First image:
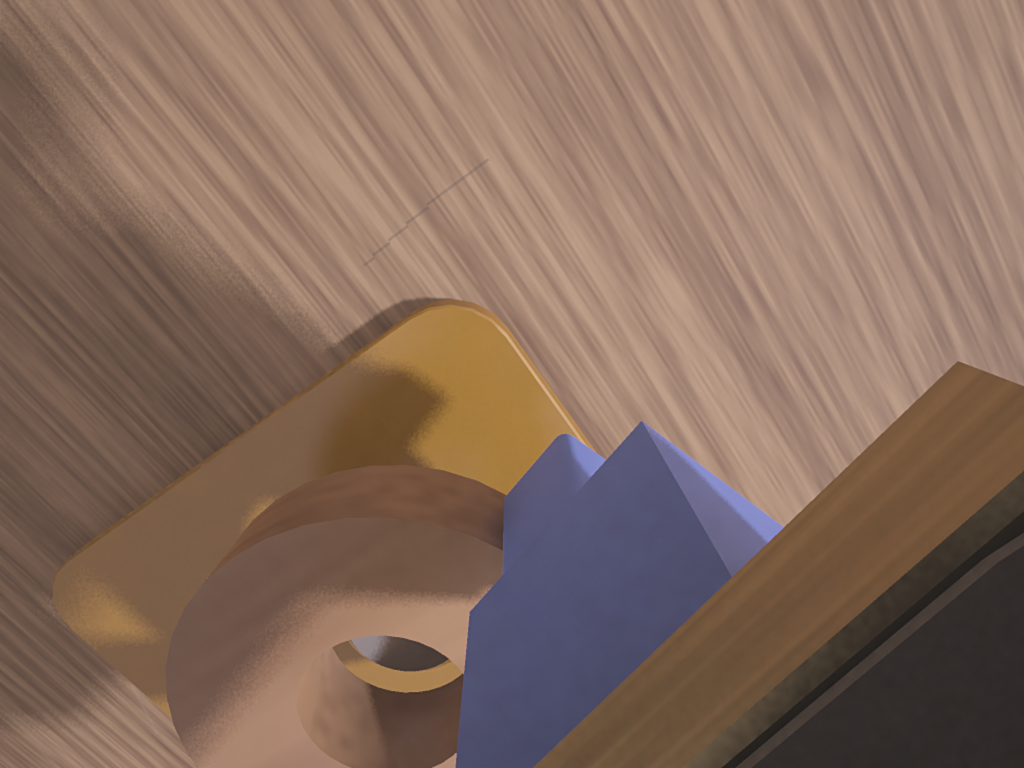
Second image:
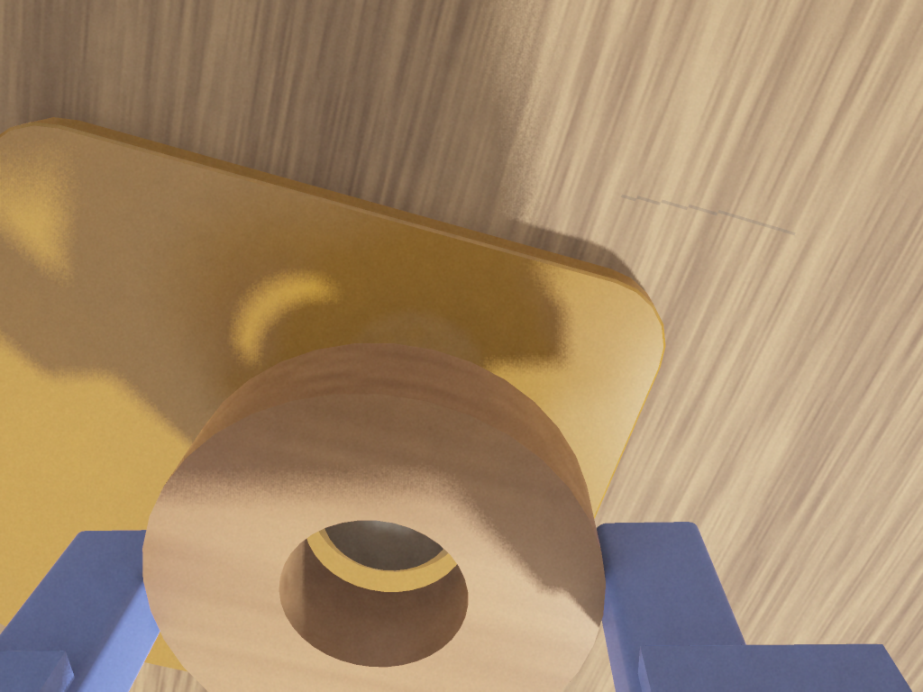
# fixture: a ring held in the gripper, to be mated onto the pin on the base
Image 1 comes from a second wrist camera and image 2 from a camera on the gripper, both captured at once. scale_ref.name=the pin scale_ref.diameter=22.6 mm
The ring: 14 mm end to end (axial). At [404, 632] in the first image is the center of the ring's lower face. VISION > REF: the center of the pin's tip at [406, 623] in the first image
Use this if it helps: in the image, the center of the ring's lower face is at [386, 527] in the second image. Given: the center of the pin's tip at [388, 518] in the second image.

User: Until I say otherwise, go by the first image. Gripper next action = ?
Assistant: It's lined up and straight, so push it straight on.
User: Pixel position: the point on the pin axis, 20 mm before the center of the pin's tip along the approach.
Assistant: [378, 741]
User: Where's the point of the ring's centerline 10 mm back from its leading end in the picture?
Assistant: [391, 686]
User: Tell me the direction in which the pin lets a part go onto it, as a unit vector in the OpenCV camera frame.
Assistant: [0.00, -0.30, 0.95]
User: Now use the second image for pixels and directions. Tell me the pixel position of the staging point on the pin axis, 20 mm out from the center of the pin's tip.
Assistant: [368, 625]
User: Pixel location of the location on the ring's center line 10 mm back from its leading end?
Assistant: [377, 577]
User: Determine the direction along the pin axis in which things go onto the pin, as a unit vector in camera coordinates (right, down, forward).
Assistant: [0.03, -0.41, 0.91]
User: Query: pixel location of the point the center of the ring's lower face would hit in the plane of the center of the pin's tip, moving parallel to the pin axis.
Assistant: [388, 518]
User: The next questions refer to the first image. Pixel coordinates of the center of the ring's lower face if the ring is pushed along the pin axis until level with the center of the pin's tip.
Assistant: [406, 623]
